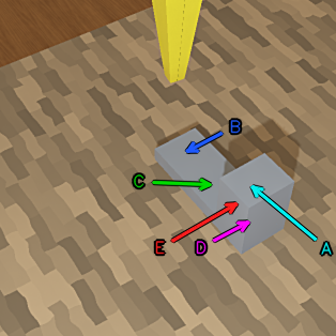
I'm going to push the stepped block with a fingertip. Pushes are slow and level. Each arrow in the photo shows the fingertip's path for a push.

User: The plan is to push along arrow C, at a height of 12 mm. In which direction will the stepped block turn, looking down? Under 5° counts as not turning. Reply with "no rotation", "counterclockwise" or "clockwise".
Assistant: clockwise
